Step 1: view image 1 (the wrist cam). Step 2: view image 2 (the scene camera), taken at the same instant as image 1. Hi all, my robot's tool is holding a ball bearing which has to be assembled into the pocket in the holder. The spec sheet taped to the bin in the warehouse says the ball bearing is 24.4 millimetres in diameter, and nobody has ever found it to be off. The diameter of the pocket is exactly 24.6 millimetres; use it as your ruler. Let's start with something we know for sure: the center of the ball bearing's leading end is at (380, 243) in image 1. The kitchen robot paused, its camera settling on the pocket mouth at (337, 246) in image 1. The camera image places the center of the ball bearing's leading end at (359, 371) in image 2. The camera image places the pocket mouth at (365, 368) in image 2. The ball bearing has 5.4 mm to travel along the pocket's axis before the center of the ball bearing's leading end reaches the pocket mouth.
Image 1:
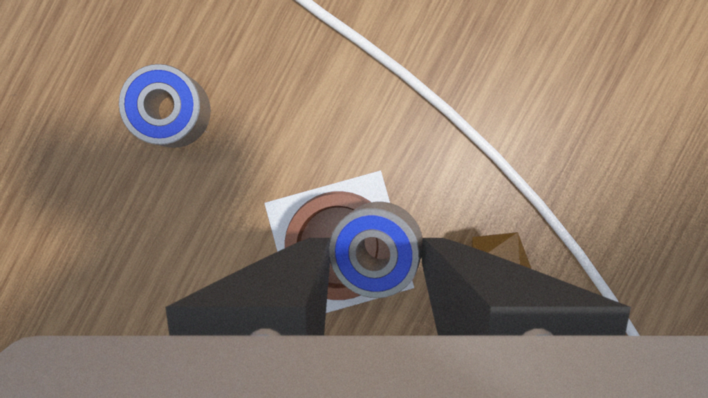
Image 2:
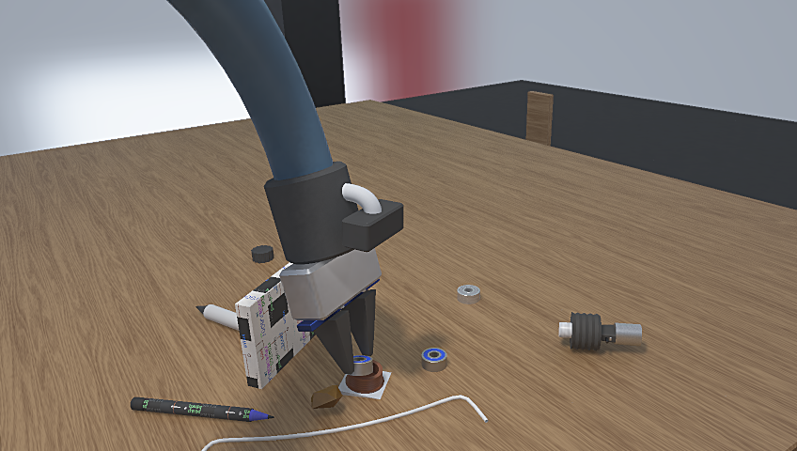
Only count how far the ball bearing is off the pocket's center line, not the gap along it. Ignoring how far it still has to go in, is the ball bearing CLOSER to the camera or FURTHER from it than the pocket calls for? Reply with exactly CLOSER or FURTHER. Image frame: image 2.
CLOSER
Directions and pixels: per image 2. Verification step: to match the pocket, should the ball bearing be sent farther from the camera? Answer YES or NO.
YES
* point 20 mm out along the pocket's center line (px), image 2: (366, 350)
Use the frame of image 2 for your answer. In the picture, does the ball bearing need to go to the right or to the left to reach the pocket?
It needs to go to the right.
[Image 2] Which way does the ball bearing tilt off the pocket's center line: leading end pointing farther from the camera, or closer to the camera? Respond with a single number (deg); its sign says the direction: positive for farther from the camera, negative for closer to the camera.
-18
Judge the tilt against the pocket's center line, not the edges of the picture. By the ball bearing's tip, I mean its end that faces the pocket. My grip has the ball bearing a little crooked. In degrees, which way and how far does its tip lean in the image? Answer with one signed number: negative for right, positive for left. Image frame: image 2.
-4°
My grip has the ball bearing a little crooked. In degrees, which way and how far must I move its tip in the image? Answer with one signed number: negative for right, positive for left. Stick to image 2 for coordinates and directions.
4°
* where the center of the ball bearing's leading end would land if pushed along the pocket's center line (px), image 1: (379, 242)
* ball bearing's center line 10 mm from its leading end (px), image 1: (373, 252)
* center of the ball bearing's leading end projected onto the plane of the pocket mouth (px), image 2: (359, 376)
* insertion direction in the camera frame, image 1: [0.00, 0.07, 1.00]
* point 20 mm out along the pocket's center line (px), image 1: (334, 249)
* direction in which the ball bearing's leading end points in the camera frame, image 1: [0.24, -0.15, 0.96]
